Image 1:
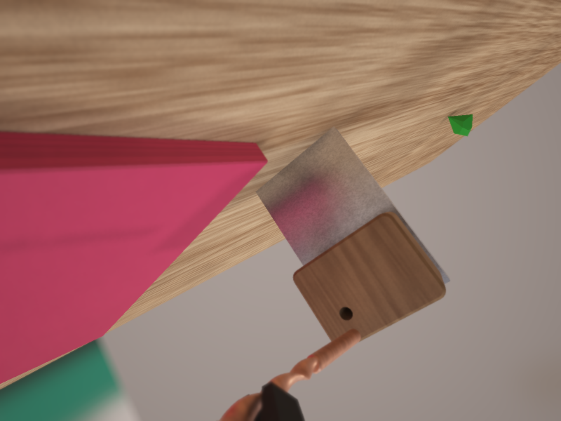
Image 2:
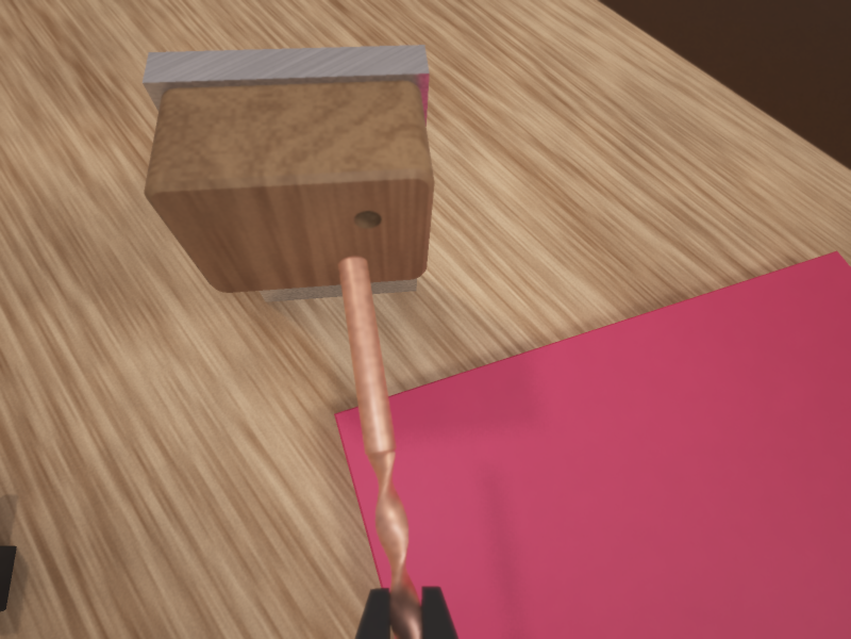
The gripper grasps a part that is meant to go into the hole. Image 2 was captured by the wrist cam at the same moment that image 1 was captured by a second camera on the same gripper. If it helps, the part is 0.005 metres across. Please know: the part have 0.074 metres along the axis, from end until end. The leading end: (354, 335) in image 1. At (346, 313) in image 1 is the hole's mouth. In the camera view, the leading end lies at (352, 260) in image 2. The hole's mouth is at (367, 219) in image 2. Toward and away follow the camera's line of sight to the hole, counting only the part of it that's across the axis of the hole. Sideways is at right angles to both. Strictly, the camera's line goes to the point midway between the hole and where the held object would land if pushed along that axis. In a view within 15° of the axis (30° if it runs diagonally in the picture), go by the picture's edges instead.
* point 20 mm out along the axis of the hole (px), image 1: (334, 331)
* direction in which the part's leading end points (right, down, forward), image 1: [0.55, 0.09, 0.83]
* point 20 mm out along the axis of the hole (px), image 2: (373, 309)
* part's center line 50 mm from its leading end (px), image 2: (398, 568)
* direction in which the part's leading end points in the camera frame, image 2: [-0.18, -0.95, 0.24]
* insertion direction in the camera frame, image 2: [-0.11, -0.90, 0.42]
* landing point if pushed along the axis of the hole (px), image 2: (349, 201)
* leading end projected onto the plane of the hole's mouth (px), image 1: (360, 323)
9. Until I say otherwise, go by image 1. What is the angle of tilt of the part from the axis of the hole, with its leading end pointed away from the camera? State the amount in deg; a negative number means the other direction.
1
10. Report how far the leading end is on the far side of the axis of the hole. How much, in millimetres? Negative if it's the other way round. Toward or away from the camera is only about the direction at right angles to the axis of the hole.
0.0
